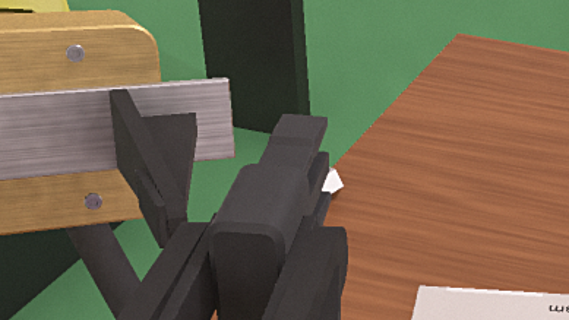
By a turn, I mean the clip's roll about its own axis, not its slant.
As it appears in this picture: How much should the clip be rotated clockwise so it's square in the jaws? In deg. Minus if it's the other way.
-2.6
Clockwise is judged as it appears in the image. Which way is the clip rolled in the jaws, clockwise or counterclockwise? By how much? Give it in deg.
2.6° clockwise
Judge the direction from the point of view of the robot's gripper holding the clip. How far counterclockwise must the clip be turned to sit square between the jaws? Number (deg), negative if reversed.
2.6
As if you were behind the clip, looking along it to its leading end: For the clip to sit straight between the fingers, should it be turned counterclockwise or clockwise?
counterclockwise
